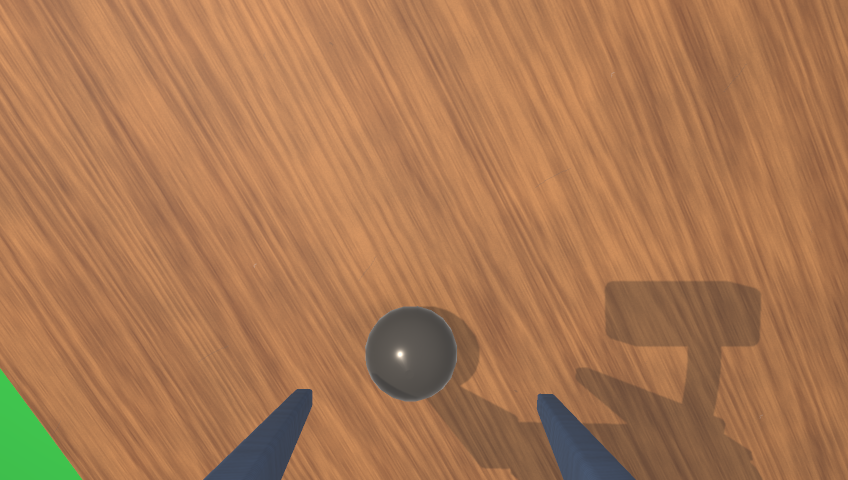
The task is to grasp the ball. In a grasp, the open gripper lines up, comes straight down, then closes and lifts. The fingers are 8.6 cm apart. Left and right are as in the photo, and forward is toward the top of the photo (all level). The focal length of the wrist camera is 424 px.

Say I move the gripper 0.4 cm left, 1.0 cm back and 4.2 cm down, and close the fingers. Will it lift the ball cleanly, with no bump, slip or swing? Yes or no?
No
